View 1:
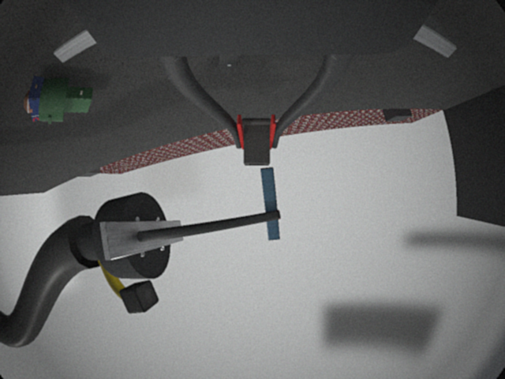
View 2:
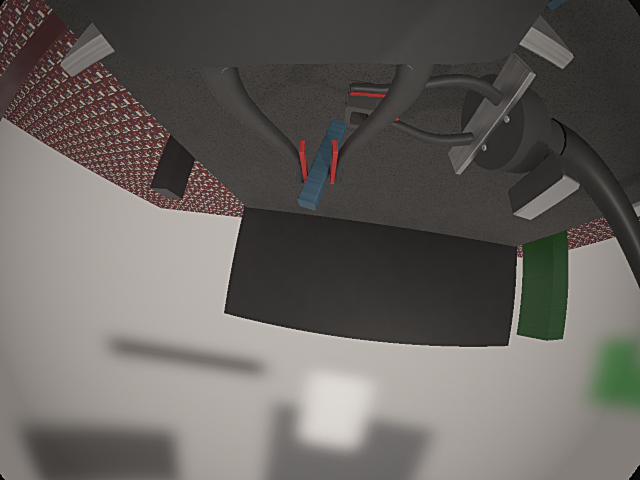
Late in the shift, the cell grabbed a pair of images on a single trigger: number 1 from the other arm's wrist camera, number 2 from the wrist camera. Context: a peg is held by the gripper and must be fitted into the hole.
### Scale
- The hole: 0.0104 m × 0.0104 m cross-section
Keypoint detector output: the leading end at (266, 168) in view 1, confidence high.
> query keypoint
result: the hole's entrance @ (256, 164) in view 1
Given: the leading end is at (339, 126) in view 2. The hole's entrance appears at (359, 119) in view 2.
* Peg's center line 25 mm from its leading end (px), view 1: (270, 201)
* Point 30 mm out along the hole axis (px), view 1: (257, 209)
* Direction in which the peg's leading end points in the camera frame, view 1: [-0.13, -0.97, -0.21]
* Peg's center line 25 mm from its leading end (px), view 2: (325, 157)
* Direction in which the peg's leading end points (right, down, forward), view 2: [0.34, -0.92, 0.22]
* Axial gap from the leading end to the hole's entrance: 1.5 mm
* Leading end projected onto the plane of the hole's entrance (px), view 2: (339, 124)
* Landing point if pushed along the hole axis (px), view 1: (266, 166)

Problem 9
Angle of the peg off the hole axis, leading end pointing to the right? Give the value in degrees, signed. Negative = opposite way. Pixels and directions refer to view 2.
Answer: 11.2

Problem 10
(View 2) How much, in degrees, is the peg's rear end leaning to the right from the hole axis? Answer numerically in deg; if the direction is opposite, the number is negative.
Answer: -11.2

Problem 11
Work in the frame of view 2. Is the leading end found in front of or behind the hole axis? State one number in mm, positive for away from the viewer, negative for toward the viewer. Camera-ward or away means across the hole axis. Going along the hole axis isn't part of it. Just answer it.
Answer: 6.7

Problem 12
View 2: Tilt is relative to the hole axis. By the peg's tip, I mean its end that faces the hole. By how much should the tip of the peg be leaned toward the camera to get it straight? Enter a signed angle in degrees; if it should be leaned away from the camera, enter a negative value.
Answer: -6.3°

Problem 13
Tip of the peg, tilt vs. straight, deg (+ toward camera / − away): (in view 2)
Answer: 6.3°

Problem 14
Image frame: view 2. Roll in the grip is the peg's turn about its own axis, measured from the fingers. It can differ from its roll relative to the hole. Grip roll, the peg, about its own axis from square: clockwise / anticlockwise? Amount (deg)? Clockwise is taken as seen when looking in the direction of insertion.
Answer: Anticlockwise, 2.1 degrees

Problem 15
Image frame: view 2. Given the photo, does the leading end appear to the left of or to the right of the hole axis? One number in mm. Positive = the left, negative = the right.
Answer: 11.4

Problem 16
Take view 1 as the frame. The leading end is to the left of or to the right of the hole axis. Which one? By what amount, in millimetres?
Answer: Right, 6.9 mm
